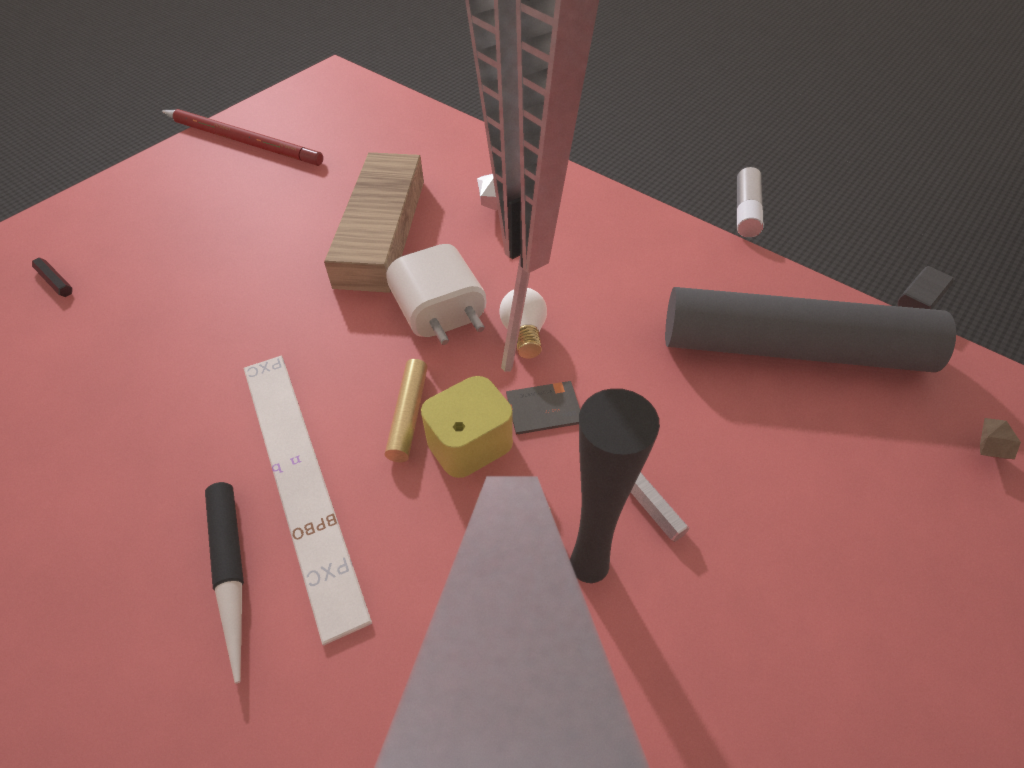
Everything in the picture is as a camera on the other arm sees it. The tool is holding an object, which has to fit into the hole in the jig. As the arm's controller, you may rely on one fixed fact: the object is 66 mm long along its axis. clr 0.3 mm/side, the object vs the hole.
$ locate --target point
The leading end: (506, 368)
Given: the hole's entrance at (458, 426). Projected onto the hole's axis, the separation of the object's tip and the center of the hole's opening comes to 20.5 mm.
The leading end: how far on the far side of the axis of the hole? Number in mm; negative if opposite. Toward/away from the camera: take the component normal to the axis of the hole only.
13
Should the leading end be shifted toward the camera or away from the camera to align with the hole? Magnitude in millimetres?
toward, 13 mm
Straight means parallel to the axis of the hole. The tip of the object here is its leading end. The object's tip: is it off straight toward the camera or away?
Toward, by 5.1°.
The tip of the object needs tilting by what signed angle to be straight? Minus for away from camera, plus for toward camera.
-5.1°
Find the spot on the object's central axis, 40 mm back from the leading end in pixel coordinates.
(520, 291)
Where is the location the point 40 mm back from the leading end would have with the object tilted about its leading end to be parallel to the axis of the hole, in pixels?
(505, 297)
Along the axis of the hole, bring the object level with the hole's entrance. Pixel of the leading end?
(507, 398)
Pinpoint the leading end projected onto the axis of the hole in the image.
(455, 397)
